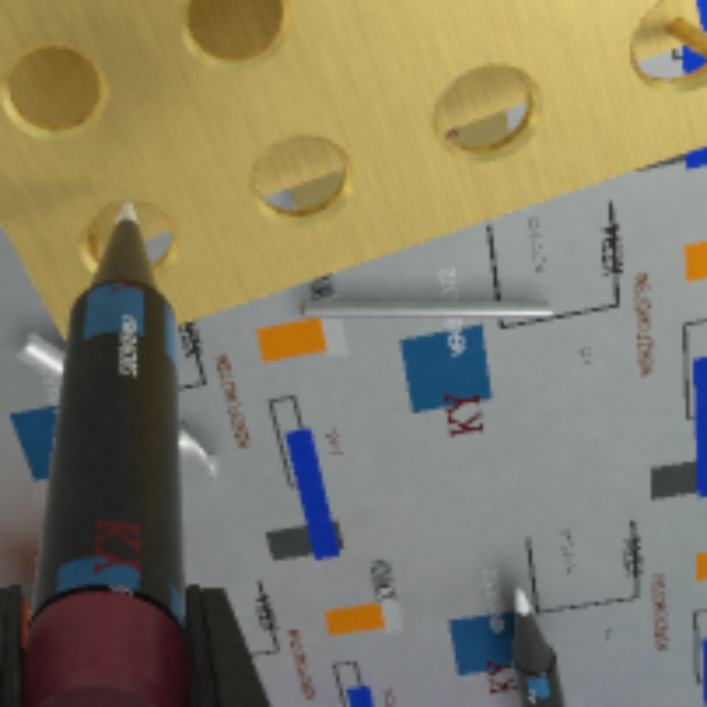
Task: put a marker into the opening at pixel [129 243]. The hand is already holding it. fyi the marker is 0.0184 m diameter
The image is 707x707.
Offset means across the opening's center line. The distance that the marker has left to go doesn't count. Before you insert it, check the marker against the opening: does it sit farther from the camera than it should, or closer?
Closer
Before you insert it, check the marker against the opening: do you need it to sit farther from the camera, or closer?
Farther
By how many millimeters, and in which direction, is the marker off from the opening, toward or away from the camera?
16.5 mm toward the camera
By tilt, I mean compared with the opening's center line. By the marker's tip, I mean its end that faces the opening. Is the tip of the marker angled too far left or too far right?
Too far right
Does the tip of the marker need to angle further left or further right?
Further left
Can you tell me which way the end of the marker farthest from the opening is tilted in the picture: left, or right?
Left
